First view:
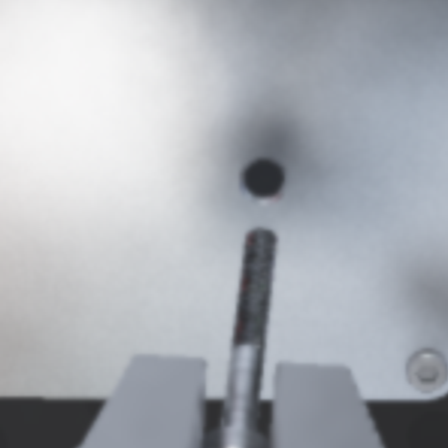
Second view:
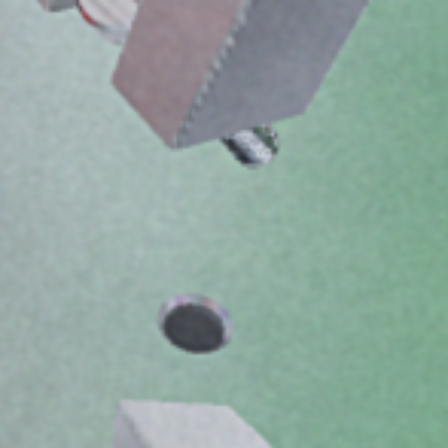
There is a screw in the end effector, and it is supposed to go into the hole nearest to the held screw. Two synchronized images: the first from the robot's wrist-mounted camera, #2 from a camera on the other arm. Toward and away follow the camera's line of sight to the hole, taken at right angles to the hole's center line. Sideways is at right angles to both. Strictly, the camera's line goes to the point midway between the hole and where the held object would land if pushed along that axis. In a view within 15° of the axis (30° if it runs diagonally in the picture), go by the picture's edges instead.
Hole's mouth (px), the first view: (263, 181)
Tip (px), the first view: (261, 236)
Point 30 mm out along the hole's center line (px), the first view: (261, 270)
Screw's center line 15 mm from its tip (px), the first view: (248, 345)
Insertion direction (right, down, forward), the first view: [0.03, -0.35, 0.94]
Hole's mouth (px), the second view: (195, 323)
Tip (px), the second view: (256, 147)
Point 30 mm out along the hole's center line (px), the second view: (254, 104)
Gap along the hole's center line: 23.7 mm
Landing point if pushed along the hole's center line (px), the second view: (209, 316)
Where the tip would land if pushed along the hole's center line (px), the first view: (263, 169)
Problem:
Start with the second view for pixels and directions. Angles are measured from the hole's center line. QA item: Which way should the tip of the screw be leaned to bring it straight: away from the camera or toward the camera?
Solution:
The tip should be leaned 23° toward the camera.
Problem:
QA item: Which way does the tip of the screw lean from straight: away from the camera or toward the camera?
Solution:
The tip leans 23° away from the camera.
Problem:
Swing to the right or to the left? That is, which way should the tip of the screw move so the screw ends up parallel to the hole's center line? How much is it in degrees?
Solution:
24° left
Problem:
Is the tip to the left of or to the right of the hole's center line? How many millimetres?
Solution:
1.0 mm right
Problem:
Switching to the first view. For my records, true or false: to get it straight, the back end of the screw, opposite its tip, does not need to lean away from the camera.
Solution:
True
